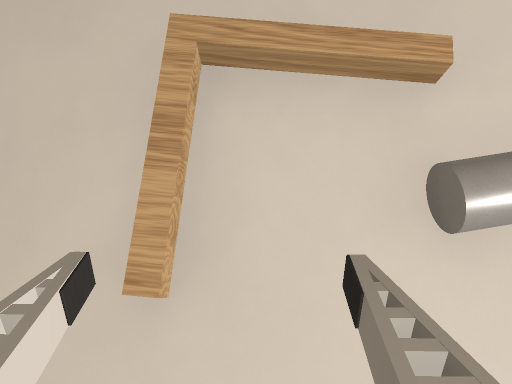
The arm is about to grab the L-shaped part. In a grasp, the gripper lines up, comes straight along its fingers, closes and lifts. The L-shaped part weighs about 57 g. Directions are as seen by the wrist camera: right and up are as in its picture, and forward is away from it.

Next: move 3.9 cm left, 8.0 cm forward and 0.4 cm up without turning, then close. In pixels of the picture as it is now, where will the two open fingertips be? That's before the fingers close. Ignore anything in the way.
(82, 227) and (225, 228)

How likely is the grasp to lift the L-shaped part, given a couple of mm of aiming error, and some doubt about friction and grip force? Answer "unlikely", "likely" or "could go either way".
likely

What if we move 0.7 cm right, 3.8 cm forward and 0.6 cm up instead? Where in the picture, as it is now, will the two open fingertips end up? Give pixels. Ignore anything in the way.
(154, 231) and (339, 233)

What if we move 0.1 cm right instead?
(98, 268) and (349, 270)

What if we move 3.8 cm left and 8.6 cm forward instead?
(88, 234) and (227, 235)
